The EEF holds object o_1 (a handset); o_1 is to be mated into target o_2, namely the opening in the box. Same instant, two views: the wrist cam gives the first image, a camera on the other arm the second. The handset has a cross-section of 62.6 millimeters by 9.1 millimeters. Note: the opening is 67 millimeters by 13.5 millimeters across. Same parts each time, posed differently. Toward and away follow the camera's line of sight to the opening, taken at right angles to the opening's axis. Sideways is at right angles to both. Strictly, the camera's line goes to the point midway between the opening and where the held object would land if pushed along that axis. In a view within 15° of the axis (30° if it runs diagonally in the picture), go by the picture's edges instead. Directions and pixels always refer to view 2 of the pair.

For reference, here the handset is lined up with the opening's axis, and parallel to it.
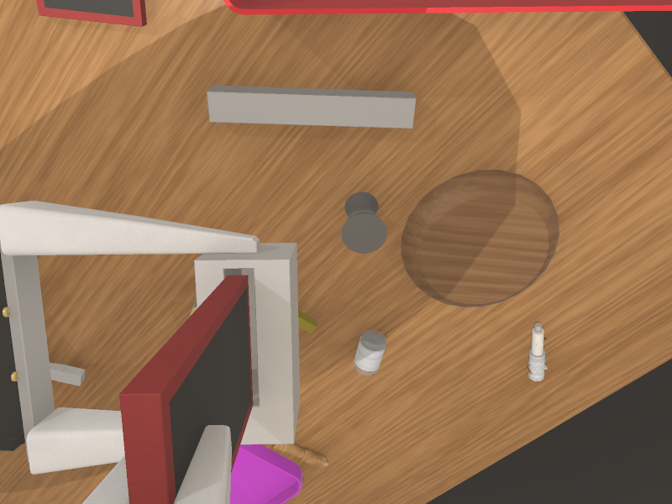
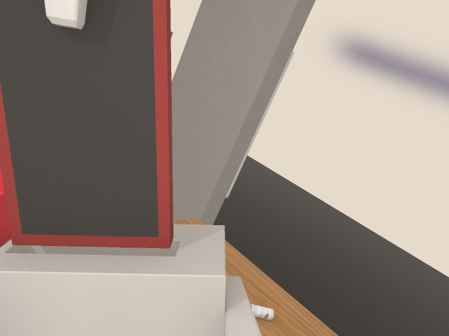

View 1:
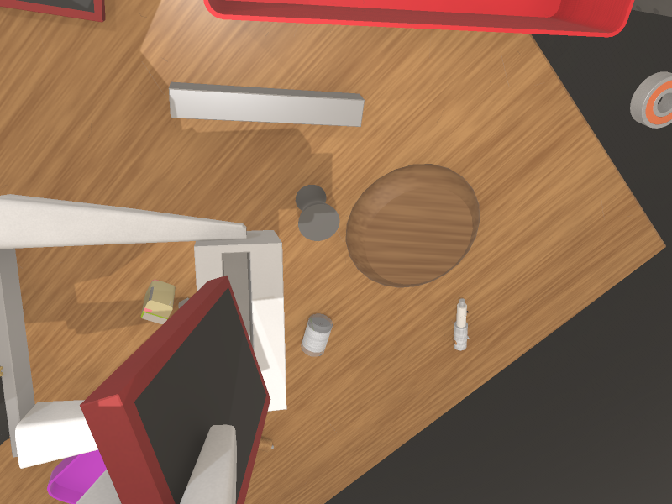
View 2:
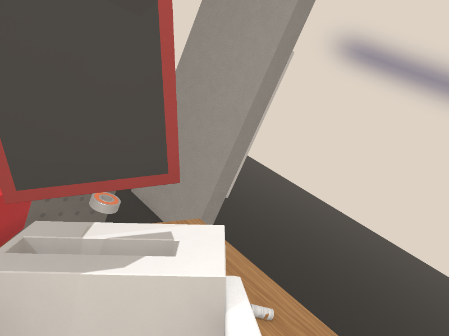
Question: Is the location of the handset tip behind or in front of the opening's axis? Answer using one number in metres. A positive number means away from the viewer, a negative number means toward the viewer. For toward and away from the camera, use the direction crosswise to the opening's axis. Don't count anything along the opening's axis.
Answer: -0.0013

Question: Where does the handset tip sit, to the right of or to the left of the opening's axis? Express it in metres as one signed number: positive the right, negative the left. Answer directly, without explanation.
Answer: 0.0028
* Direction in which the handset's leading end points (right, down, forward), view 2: [-0.02, 0.89, 0.45]

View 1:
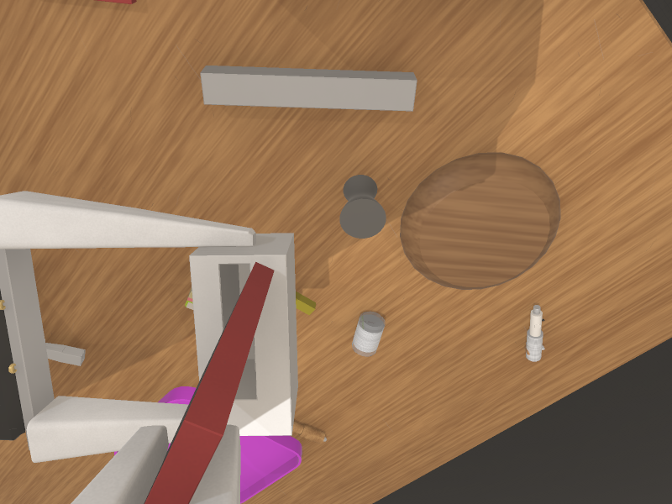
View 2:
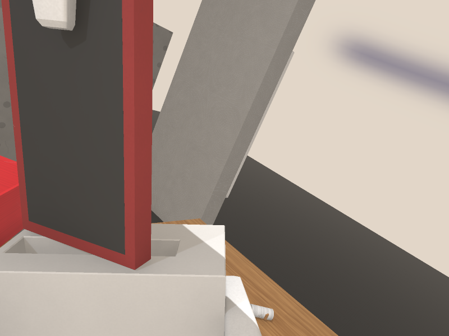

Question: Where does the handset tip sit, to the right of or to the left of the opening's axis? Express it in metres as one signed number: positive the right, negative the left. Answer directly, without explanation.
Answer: -0.0050
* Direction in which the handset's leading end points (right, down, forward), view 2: [-0.06, 0.97, 0.25]

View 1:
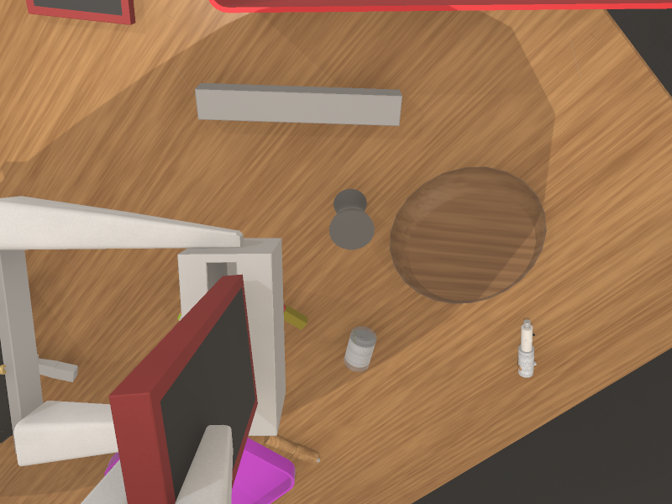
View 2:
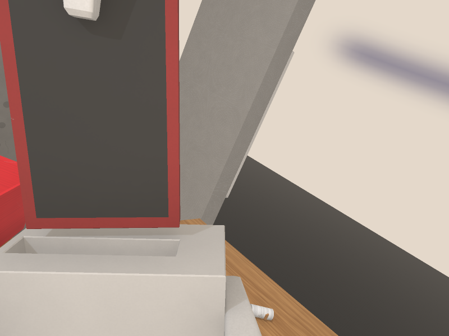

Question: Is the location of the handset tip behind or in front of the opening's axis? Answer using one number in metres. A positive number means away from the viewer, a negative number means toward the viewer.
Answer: 0.0072

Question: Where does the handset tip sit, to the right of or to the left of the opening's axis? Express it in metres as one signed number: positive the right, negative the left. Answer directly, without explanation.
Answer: 0.0050
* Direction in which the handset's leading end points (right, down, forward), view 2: [-0.03, 0.96, 0.26]
